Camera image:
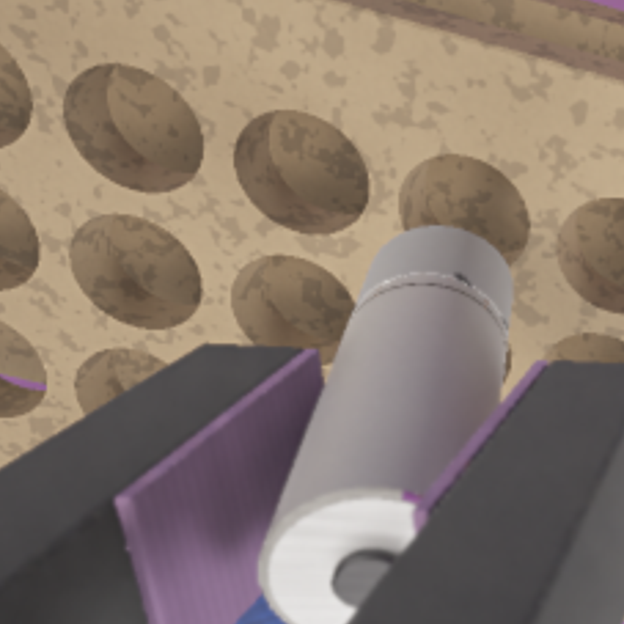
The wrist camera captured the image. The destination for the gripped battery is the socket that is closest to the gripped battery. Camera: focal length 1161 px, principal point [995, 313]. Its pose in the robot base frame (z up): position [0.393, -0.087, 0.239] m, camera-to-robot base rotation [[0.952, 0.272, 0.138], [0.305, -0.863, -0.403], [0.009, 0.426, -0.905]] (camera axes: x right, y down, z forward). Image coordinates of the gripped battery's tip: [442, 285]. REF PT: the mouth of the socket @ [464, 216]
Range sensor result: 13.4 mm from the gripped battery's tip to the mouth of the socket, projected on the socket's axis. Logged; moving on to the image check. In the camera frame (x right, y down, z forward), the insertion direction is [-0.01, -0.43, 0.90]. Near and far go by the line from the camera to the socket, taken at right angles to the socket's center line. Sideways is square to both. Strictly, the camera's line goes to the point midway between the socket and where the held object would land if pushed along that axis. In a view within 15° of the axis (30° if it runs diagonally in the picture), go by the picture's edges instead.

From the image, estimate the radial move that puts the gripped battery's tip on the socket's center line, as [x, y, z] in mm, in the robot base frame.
[-3.2, 2.1, 0.0]

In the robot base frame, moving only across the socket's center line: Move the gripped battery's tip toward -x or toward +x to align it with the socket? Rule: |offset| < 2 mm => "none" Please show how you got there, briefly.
Move toward the bottom of the picture ≈ -3.8 mm, along [0.84, -0.54, 0.00]
Move away from the viewer ≈ 0.0 mm, along [-0.54, -0.84, 0.00]
x: -3.8 × 0.84 + 0.0 × -0.54 = -3.2 mm
Final answer: -x

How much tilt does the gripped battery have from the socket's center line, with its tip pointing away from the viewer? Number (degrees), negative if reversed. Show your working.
Tip at [442, 285]
50 mm back along its center line: [372, 574]
If it were straight, that would be at [138, 577]
The difference has a component of 117.0 px toward the viewer
At about 11.27 px/mm, that's 117.0 / 11.27 = 10.4 mm
Its rear end leans asin(10.4 / 50) = 12° that way, so its tip points away from the viewer
Final answer: 12

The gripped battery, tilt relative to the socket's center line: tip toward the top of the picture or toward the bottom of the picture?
up

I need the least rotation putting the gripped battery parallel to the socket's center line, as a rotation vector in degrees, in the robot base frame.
[3, -17, 0]

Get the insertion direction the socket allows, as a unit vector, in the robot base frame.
[0.00, 0.00, -1.00]

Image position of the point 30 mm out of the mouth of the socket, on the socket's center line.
[335, 328]

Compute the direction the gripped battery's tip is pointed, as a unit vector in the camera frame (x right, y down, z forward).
[-0.30, -0.43, 0.85]

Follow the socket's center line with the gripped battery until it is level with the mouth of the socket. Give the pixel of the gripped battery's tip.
[489, 240]
